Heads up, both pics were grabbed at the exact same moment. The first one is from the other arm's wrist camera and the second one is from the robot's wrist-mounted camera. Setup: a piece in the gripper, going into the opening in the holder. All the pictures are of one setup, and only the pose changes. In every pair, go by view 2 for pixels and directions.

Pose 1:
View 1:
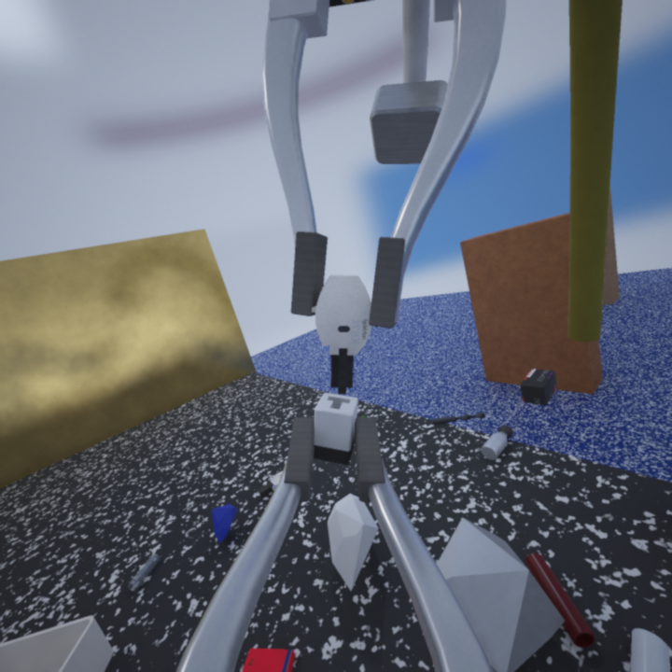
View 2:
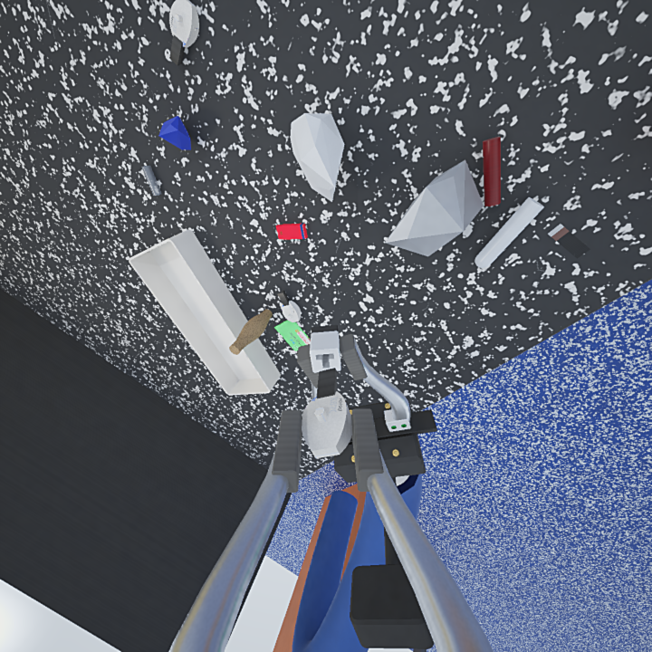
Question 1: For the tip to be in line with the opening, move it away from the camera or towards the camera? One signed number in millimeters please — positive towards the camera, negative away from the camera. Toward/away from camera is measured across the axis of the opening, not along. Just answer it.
2.9

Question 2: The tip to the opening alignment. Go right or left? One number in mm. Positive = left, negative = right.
2.4
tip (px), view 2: x=330, y=375
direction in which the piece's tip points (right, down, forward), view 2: [0.05, -0.54, 0.84]

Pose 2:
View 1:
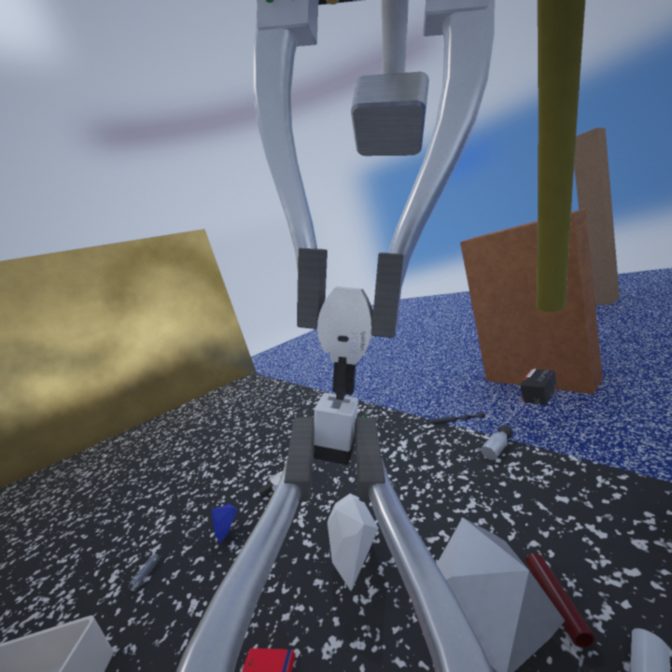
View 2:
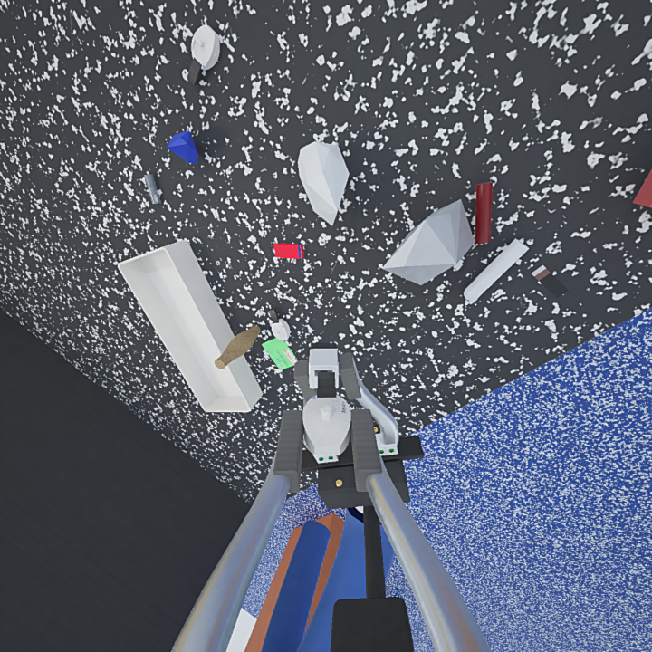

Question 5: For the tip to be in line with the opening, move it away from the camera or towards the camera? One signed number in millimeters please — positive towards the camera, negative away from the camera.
-1.7

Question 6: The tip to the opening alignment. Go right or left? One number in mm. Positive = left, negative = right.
1.4
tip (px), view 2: x=326, y=378
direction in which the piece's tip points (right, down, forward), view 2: [0.00, -0.48, 0.88]

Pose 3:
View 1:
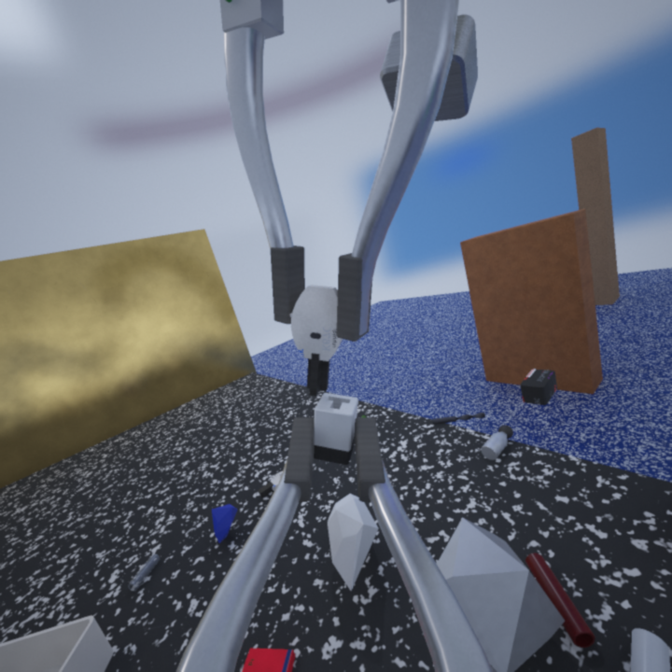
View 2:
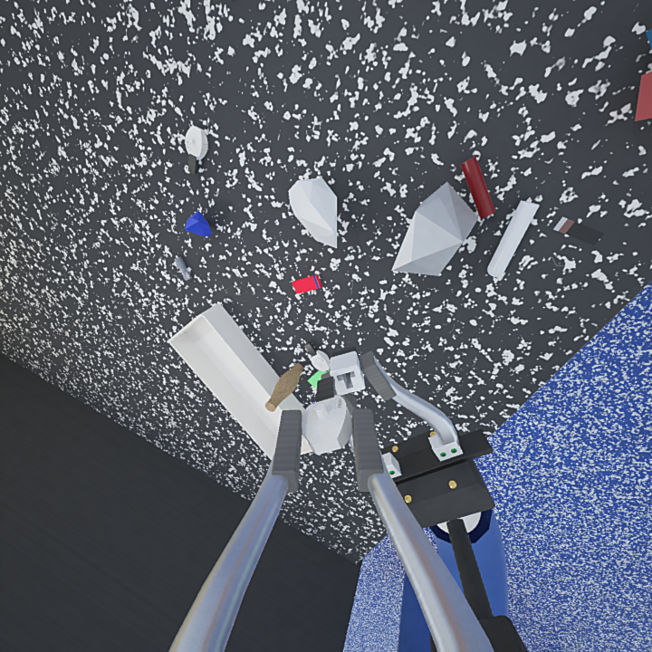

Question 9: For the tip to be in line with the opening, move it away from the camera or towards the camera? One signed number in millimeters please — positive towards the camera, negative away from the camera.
0.8

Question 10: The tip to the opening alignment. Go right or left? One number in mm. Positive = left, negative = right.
-10.6
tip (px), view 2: x=328, y=384
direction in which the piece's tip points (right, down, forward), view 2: [0.02, -0.35, 0.93]

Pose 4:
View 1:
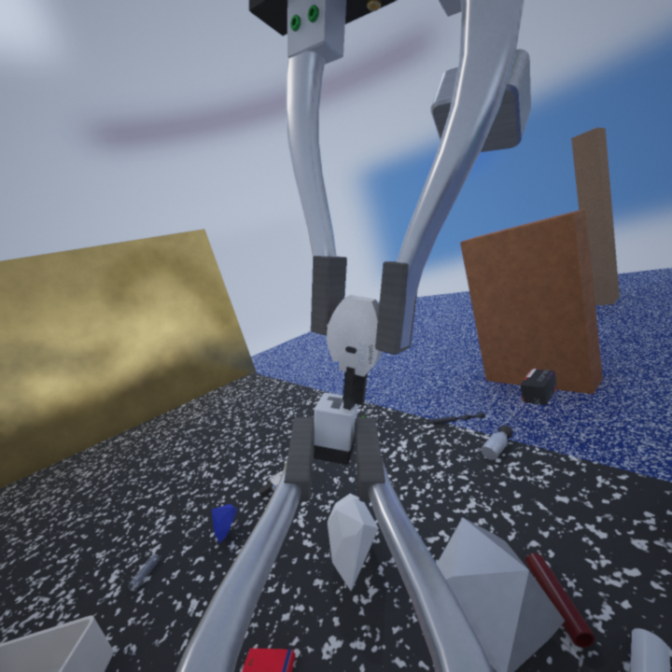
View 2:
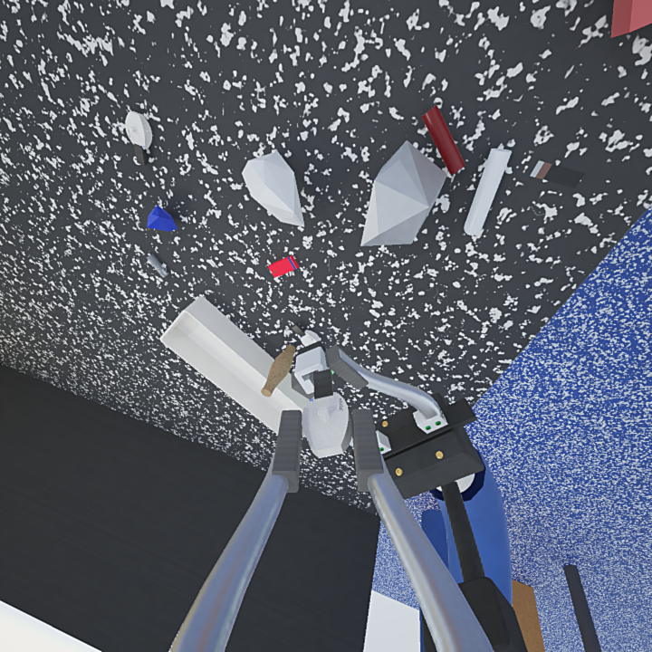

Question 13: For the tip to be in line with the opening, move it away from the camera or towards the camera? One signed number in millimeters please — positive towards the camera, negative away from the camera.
-2.5

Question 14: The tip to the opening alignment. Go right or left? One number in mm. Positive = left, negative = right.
5.3
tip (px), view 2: x=323, y=376
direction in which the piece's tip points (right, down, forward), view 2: [-0.05, -0.52, 0.85]

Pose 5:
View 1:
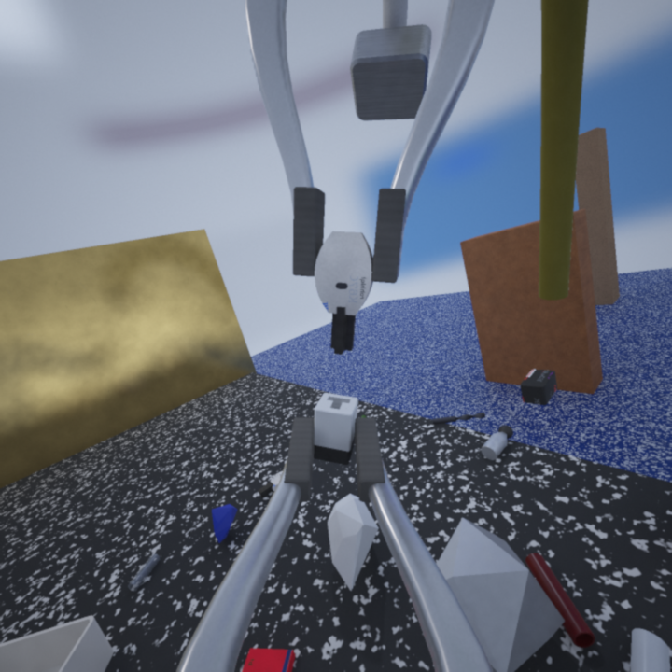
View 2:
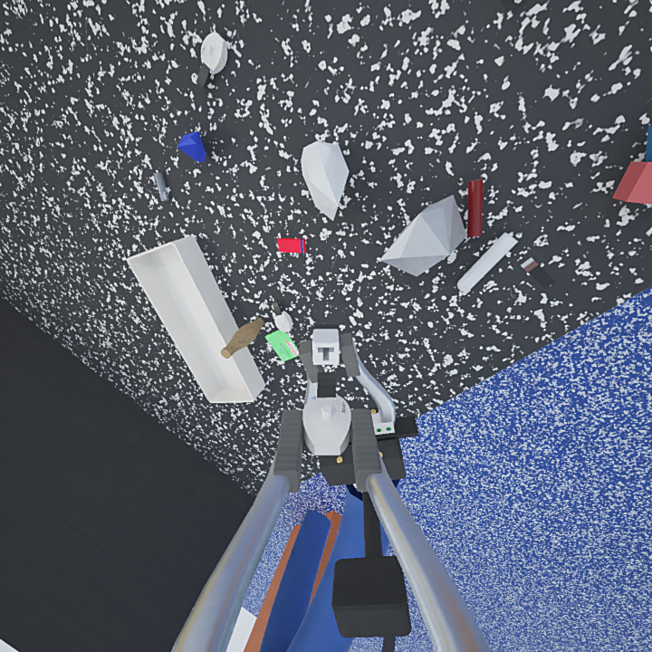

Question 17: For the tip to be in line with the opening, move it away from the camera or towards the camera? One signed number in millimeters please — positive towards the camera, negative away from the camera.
0.0

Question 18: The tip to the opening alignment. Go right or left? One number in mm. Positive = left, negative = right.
0.0
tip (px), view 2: x=326, y=378
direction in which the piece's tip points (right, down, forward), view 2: [0.00, -0.47, 0.88]
